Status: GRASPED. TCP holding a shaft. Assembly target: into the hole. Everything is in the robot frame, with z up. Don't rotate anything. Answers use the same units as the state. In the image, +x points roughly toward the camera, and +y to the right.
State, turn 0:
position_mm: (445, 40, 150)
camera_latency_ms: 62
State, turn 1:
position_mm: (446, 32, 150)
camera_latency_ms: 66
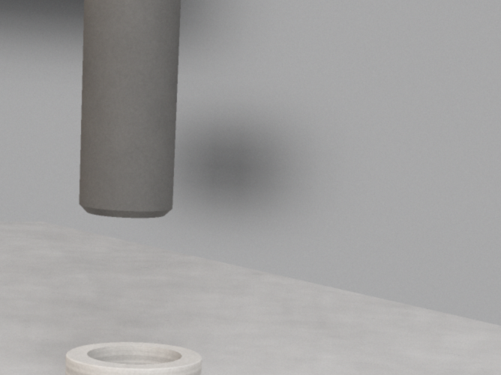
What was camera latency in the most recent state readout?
66 ms

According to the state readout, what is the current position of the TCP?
(446, 32, 150)

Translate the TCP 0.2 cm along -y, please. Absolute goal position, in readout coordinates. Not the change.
(446, 30, 150)

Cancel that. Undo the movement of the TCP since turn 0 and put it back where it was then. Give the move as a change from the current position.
(-1, 8, 0)
